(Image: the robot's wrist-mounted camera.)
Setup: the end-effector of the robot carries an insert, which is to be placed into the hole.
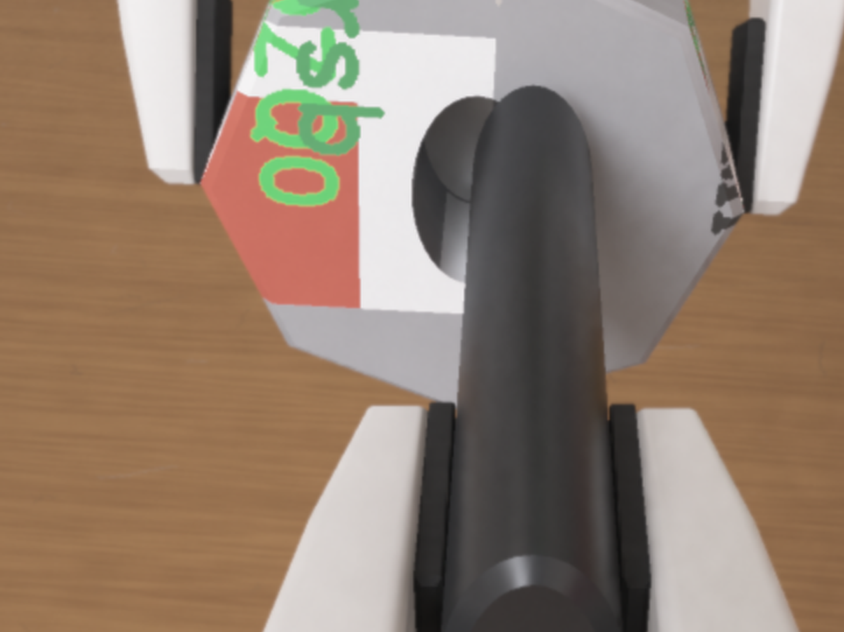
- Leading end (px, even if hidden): (532,177)
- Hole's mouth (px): (474,193)
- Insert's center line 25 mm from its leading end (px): (532,324)
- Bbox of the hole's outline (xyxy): [411, 96, 537, 283]
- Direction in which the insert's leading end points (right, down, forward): [0.00, -0.60, 0.80]
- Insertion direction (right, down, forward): [0.00, -0.61, 0.79]
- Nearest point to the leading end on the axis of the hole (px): (473,200)
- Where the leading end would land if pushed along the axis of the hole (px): (532,170)
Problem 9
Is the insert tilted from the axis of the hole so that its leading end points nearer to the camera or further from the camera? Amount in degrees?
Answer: 1° further
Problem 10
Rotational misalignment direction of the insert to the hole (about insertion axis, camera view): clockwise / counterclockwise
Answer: counterclockwise
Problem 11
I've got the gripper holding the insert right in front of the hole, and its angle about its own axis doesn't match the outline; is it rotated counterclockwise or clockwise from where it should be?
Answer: It's rotated 3° counterclockwise from where it should be.
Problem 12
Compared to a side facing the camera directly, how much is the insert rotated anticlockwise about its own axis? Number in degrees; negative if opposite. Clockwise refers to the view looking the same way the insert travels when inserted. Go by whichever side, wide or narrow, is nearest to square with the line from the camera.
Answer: -1
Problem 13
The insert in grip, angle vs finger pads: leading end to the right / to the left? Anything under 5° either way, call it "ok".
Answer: ok
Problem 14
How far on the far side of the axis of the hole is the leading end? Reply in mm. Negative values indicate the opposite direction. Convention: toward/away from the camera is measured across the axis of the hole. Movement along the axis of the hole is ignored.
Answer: -3
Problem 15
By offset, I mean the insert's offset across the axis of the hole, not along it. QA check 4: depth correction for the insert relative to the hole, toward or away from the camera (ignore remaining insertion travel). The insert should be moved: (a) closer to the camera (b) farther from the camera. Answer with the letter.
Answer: b
